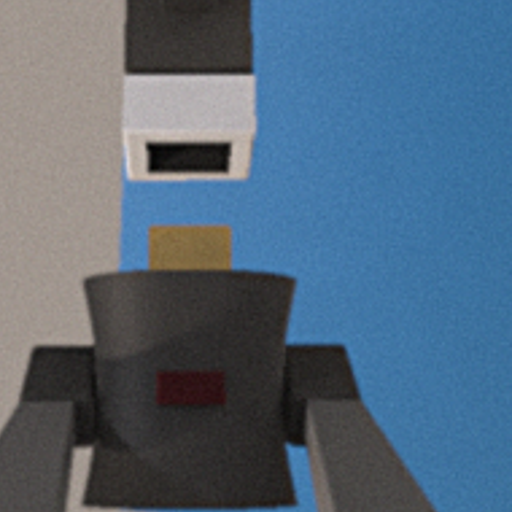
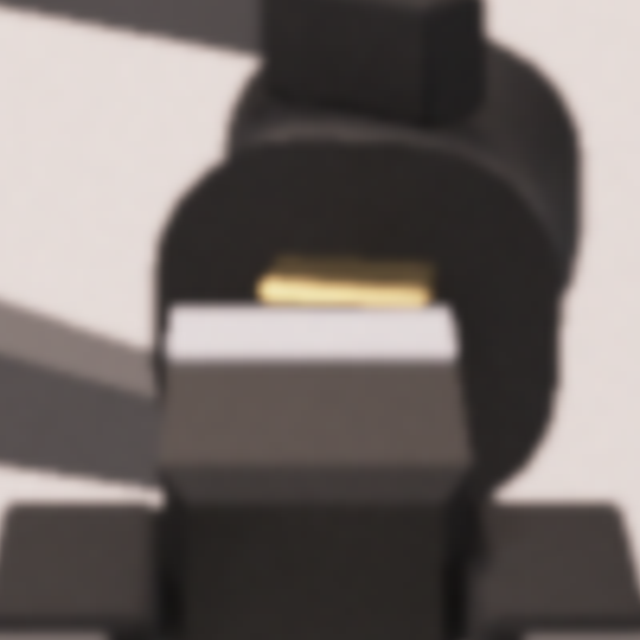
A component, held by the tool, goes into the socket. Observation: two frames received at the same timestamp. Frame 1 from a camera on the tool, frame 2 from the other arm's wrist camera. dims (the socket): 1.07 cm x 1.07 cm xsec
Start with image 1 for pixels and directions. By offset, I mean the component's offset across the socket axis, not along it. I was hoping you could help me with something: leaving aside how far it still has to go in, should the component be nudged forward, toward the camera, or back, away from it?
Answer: forward

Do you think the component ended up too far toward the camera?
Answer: No

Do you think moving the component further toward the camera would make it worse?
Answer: No

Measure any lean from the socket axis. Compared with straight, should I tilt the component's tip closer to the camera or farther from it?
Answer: Farther from the camera.

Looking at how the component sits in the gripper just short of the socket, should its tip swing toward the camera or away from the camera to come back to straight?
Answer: Its tip should swing 9° away from the camera.
